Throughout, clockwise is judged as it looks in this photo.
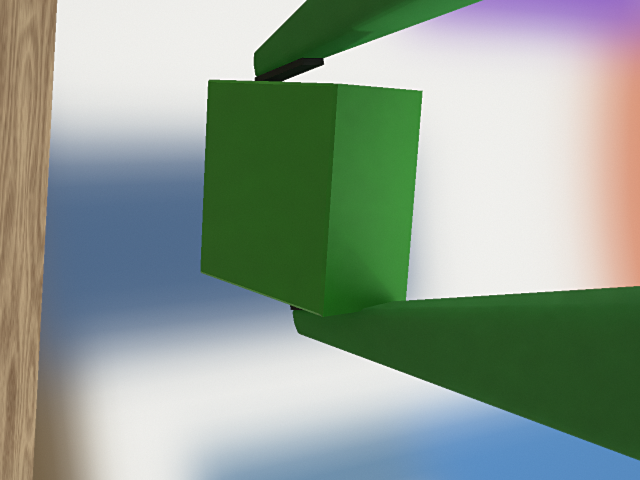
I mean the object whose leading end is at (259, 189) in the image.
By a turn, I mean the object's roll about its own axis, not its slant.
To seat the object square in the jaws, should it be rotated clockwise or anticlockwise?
anticlockwise
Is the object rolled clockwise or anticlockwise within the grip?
clockwise
